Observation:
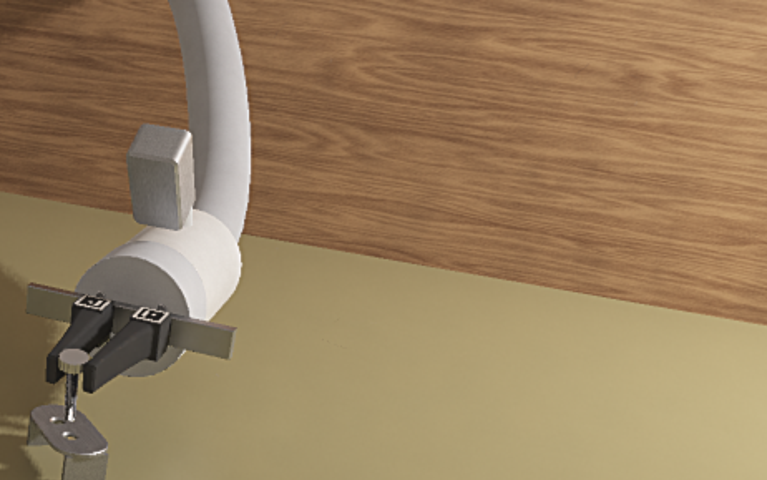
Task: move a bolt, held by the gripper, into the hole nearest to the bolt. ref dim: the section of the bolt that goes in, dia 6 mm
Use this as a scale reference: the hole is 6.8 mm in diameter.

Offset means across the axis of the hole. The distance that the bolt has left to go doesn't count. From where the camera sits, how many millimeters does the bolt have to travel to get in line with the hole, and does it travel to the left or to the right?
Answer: 1.8 mm, to the right
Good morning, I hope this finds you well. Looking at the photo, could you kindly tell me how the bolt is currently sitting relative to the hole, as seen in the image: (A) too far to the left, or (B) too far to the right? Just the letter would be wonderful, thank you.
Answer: A
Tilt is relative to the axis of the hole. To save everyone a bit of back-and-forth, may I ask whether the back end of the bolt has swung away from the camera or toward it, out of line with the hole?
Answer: Toward
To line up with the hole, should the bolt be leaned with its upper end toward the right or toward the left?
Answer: Its upper end should be leaned toward the right.
